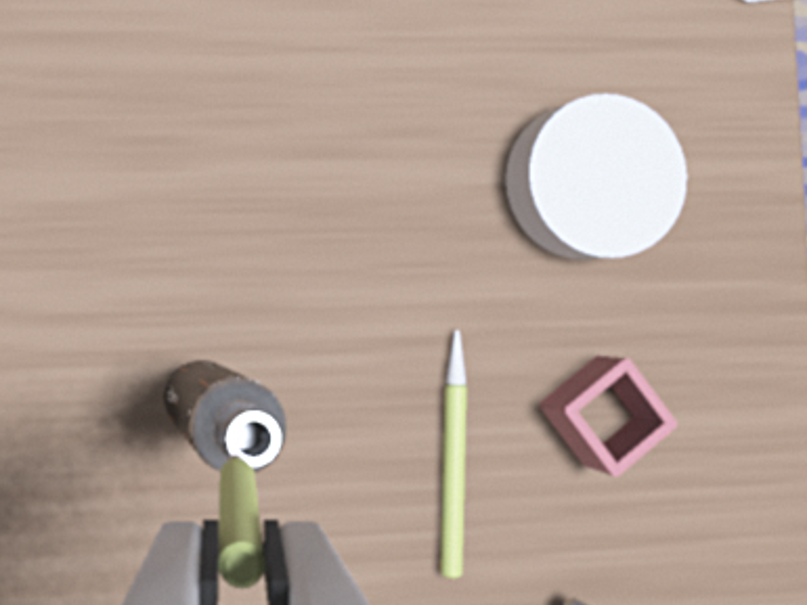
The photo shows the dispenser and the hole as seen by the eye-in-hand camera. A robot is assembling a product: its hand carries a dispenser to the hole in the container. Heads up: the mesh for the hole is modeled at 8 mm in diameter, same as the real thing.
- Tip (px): (236, 455)
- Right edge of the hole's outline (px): (272, 438)
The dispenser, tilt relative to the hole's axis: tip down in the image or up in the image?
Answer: Up
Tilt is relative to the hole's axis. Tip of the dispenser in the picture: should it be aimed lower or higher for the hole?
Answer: lower
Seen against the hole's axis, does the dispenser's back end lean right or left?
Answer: Left
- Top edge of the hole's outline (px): (253, 419)
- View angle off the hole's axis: 10.7°
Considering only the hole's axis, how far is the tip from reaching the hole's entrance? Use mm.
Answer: Can't tell exactly when looking along the axis: probably 1 to 28 mm. A look from the side would help.
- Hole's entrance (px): (253, 438)
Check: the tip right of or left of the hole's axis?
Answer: Left
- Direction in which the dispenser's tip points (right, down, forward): [0.00, 0.00, 1.00]
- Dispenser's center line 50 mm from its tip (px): (239, 522)
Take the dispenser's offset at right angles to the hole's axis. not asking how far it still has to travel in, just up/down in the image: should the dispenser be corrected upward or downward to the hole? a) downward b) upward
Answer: b
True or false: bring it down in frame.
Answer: False
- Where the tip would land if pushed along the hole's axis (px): (226, 446)
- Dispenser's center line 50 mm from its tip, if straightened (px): (278, 497)
